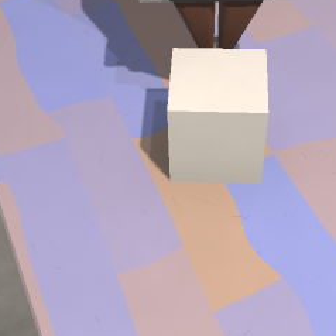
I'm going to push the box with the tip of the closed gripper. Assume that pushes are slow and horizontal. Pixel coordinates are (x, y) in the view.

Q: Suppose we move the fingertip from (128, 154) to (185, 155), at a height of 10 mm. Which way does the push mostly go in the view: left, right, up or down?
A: right

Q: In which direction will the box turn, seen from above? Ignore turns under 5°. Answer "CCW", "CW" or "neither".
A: CCW
